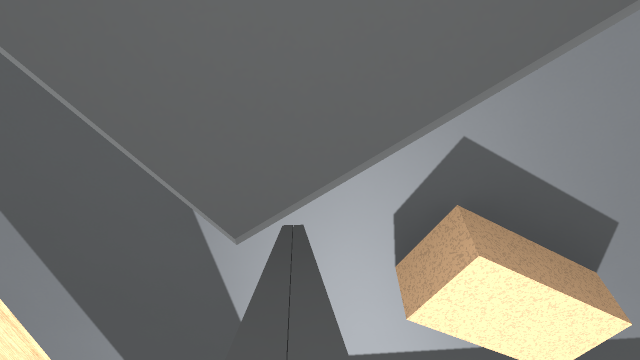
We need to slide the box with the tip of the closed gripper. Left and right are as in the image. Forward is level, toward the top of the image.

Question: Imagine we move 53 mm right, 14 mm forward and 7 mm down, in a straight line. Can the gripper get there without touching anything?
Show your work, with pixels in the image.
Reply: Path of the gripper's tip: [294, 239] to [495, 181]
Height above the table: 16 mm to 9 mm
Nothing is in the way.
Answer: Yes.

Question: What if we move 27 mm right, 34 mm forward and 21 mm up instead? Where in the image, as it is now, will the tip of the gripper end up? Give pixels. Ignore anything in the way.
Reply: [433, 183]
